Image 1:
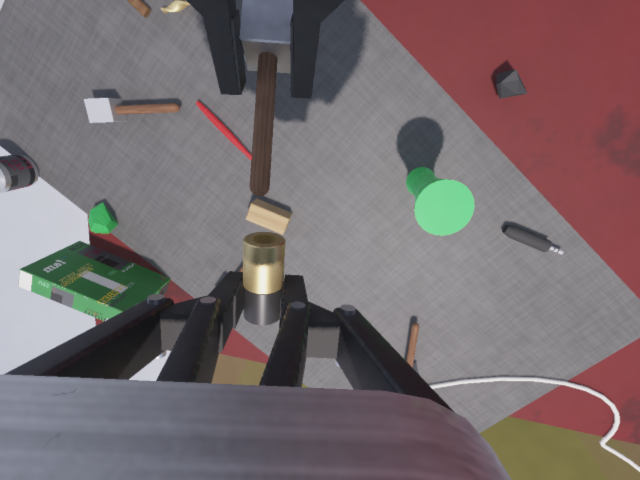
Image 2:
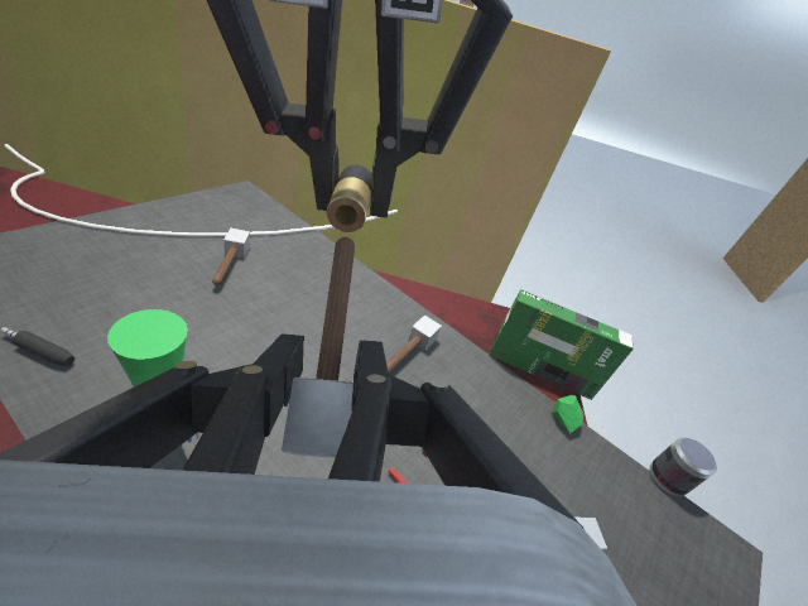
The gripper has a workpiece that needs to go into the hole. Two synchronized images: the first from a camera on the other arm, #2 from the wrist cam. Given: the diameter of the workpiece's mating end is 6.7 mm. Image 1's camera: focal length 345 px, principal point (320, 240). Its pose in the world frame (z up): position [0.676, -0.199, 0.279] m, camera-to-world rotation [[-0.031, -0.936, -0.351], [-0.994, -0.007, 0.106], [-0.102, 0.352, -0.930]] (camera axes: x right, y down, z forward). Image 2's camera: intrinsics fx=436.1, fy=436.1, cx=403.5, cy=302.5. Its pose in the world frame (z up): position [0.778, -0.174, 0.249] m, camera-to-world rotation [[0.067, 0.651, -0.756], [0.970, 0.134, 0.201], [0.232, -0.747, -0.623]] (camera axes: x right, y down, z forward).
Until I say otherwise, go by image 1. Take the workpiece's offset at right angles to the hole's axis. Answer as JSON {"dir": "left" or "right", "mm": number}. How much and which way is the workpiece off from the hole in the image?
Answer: {"dir": "left", "mm": 2.1}
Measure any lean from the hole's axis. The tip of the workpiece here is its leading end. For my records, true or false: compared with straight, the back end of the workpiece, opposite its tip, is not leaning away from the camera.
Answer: False
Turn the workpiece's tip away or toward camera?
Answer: away
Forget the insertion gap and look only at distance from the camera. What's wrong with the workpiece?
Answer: Too far from the camera.
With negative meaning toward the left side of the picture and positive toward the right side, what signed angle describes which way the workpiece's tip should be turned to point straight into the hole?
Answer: +2.6°
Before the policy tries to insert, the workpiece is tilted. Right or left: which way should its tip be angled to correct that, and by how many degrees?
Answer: Right, 2.6 degrees
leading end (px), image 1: (259, 195)
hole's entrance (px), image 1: (264, 239)
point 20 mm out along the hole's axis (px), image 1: (265, 183)
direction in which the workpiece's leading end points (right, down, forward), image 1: [-0.04, 0.99, -0.14]
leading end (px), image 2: (346, 238)
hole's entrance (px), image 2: (346, 215)
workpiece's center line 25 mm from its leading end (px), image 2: (337, 306)
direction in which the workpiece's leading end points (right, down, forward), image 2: [0.07, -0.93, 0.37]
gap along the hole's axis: 15.3 mm
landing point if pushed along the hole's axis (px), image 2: (352, 217)
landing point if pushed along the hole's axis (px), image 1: (258, 237)
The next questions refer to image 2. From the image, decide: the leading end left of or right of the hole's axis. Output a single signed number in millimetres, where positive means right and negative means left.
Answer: 2.3
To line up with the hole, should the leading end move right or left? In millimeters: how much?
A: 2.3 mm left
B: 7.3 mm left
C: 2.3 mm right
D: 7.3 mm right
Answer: A
